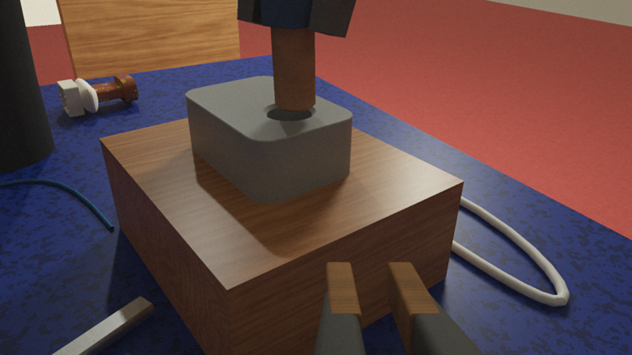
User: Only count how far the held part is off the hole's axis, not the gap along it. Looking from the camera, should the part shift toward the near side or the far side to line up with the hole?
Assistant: Far side
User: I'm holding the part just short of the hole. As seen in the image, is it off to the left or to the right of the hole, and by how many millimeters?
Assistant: To the right, 3.2 mm
